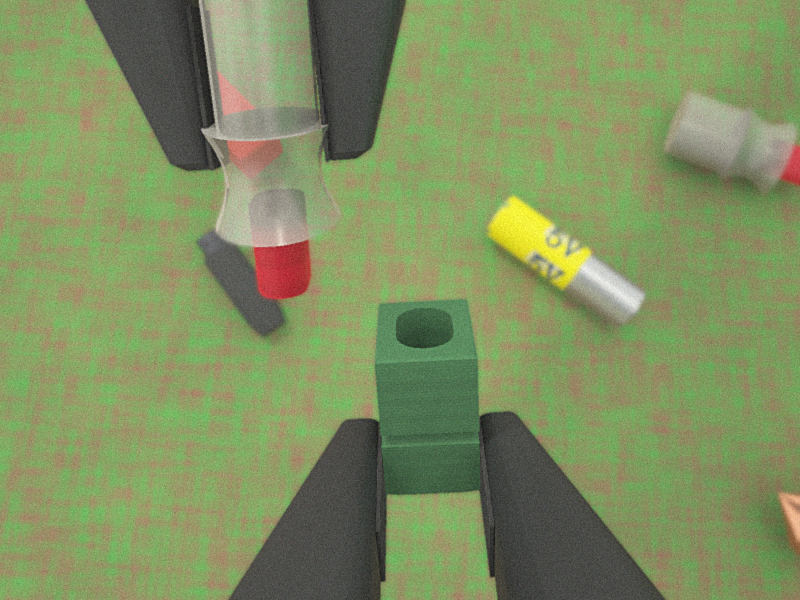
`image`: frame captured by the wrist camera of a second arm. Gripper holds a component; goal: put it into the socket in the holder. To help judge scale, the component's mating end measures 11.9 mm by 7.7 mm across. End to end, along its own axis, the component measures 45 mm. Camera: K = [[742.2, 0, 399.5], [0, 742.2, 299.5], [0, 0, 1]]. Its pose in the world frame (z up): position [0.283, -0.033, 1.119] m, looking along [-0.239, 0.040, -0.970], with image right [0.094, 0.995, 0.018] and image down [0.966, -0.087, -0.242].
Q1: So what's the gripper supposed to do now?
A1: Shift the component 20 mm to the right and 16 mm toward the viewer. Then push it straight in.
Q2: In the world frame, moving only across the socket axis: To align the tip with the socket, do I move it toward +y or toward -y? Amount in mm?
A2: +y, 20 mm
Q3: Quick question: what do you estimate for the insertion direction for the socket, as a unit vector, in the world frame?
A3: [0.77, 0.00, -0.64]
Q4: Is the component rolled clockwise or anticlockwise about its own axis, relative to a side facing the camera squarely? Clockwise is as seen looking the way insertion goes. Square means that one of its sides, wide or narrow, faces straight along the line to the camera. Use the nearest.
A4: clockwise
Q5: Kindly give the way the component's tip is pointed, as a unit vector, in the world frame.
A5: [0.78, -0.03, -0.62]
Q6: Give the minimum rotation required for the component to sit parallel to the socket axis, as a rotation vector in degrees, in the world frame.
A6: [1, 1, 1]
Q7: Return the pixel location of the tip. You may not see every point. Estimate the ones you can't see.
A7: (286, 284)
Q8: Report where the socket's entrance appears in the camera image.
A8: (424, 327)
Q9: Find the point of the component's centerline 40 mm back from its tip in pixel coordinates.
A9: (257, 12)
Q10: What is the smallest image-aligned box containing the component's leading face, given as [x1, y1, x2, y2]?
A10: [260, 270, 310, 299]
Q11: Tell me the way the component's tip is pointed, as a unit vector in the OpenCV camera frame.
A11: [0.03, 0.91, 0.42]
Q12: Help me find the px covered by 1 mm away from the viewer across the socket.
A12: 3.4
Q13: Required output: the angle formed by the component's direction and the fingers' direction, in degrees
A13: 8 deg
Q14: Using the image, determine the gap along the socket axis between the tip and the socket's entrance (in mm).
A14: 1 mm
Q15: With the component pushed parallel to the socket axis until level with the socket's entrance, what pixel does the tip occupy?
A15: (287, 293)
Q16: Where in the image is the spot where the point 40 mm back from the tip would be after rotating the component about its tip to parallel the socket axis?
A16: (248, 13)
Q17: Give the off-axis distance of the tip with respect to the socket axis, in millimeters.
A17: 25 mm
